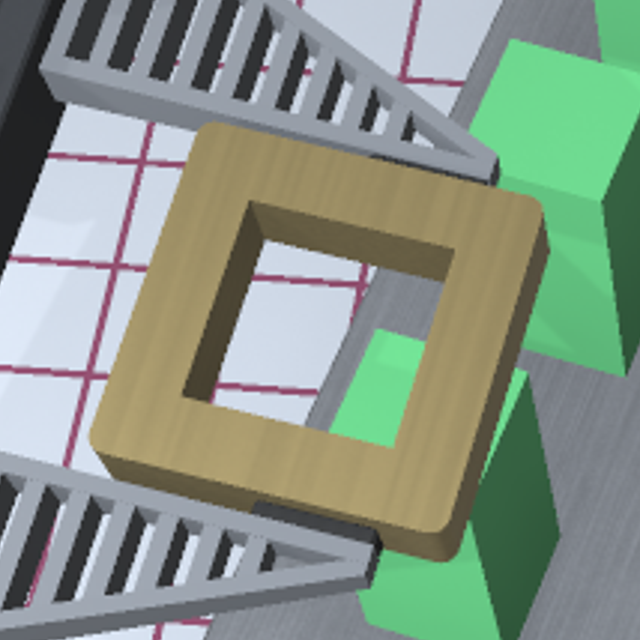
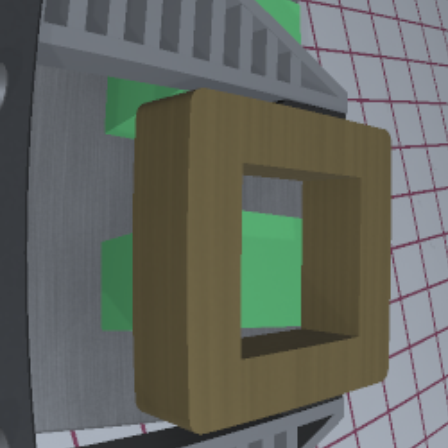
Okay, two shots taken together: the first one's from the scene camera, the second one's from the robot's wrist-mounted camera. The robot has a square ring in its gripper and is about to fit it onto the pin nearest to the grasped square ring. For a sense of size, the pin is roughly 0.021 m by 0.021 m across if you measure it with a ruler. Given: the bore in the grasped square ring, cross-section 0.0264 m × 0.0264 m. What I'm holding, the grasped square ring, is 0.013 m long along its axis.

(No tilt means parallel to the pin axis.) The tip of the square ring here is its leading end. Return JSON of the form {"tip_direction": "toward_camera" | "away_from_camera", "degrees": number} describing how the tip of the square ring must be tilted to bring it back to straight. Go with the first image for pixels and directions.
{"tip_direction": "toward_camera", "degrees": 9}
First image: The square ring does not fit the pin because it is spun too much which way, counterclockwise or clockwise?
counterclockwise
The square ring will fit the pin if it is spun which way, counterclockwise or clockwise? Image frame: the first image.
clockwise
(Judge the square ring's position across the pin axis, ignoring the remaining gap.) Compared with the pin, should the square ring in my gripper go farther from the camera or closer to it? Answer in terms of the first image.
It should go closer to the camera.
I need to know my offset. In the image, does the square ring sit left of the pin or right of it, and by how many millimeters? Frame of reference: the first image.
Left of it, 8.3 mm
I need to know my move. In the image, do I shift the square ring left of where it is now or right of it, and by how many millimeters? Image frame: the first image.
Right of it, 8.3 mm
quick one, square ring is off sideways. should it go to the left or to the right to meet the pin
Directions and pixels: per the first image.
to the right
